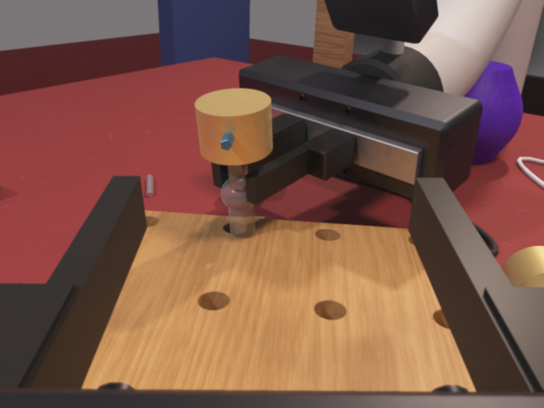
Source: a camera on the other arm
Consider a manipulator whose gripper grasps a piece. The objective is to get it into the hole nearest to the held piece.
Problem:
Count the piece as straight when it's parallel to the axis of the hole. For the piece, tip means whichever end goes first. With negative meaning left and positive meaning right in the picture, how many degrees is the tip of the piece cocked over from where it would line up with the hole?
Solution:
4°
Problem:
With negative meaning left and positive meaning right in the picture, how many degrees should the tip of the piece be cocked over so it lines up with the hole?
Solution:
-4°
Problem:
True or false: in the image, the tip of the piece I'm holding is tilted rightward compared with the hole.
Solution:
True
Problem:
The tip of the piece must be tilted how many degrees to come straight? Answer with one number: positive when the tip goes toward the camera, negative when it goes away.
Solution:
+6°
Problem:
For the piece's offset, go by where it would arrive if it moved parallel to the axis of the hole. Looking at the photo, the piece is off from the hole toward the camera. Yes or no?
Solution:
Yes
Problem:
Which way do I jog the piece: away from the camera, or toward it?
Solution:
away
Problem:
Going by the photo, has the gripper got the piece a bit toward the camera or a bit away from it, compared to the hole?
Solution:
A bit toward the camera, 6.0 mm.
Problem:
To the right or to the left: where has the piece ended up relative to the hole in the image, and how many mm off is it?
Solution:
To the right, 4.0 mm
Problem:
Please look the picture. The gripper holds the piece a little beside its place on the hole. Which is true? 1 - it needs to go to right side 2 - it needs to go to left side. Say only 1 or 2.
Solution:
2
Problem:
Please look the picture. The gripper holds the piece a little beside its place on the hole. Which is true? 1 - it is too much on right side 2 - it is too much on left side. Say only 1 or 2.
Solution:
1
